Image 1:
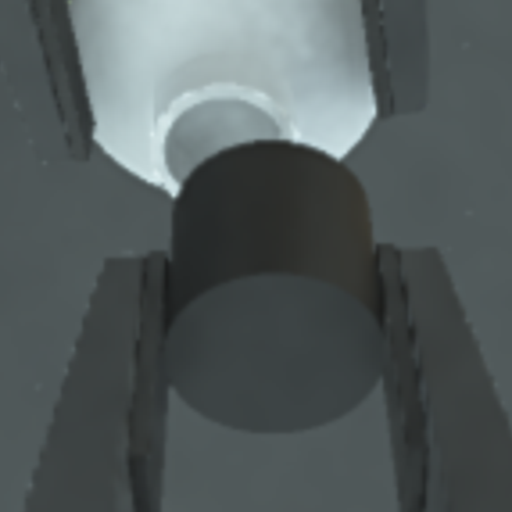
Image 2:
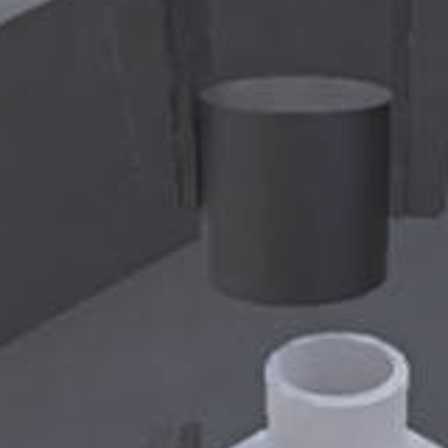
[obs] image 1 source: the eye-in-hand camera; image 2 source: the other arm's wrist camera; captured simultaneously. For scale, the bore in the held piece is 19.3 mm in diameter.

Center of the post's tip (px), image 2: [336, 365]
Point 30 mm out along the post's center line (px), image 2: [336, 146]
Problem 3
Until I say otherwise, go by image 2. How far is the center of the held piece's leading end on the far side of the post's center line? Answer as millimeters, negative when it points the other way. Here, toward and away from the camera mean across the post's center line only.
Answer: 3.1
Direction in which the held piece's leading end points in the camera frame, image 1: [-0.03, -0.67, 0.74]
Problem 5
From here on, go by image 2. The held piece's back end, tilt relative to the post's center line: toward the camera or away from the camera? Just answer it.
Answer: Away
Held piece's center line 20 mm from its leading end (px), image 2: [296, 119]
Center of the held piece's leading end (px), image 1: [271, 218]
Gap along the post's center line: 11.9 mm
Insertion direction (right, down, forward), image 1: [-0.03, -0.60, 0.80]
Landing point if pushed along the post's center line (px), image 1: [269, 166]
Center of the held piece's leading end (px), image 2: [296, 273]
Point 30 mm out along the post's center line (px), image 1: [221, 296]
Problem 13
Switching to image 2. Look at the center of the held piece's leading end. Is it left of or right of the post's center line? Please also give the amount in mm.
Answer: Left, 5.1 mm
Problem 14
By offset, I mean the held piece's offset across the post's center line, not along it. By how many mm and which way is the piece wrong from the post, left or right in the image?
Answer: 5.1 mm left
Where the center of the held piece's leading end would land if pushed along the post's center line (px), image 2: [298, 354]
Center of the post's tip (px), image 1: [224, 151]
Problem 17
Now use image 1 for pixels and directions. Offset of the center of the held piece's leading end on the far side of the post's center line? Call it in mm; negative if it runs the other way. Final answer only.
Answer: 2.2
